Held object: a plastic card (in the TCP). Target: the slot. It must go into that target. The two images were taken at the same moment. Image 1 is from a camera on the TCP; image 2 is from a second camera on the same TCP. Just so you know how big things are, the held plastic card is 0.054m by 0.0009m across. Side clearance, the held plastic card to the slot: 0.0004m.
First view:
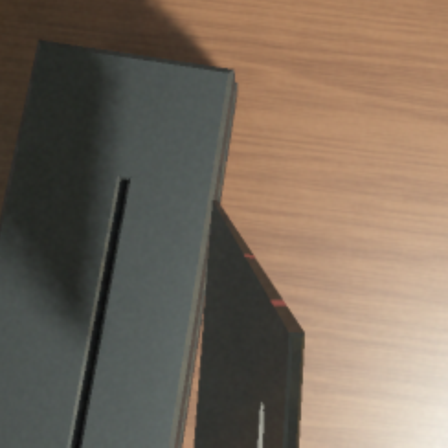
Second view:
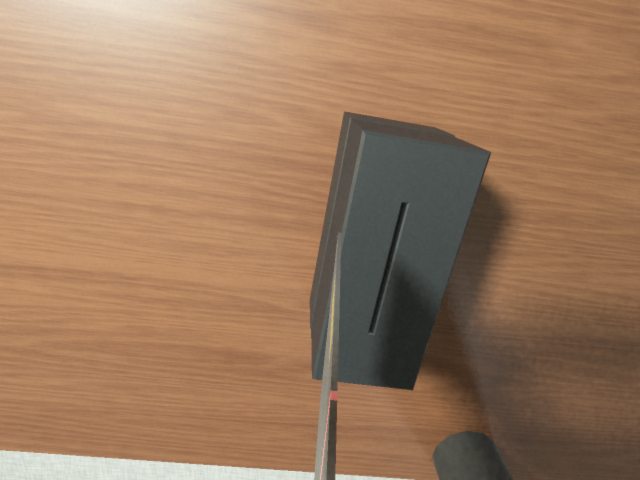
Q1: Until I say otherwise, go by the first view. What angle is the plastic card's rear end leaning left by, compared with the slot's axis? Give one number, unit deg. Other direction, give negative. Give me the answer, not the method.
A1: -5
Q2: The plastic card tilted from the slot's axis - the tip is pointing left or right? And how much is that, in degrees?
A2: Left, 5°
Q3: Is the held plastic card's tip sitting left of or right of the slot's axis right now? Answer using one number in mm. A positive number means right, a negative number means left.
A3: +23
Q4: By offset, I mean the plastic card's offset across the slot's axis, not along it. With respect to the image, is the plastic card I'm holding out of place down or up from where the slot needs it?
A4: down
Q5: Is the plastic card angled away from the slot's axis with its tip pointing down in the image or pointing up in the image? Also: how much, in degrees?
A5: Up, 1°
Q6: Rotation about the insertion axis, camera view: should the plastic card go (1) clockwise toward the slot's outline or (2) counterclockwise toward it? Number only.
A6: 1
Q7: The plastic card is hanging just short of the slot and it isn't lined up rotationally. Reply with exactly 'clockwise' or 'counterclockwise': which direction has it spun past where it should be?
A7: counterclockwise
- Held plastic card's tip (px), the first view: [202, 370]
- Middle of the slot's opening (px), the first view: [99, 313]
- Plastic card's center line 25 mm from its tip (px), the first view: [208, 431]
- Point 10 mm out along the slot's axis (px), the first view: [89, 325]
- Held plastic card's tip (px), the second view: [330, 318]
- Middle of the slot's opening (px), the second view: [387, 273]
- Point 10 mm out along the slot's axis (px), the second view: [392, 286]
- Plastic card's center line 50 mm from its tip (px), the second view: [320, 476]
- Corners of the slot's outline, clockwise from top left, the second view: [402, 205], [407, 206], [373, 332], [369, 331]
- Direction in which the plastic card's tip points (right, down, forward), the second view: [0.06, -0.36, 0.93]
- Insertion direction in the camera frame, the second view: [-0.03, -0.38, 0.92]
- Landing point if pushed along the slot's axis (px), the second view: [325, 267]
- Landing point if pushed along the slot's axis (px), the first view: [210, 323]
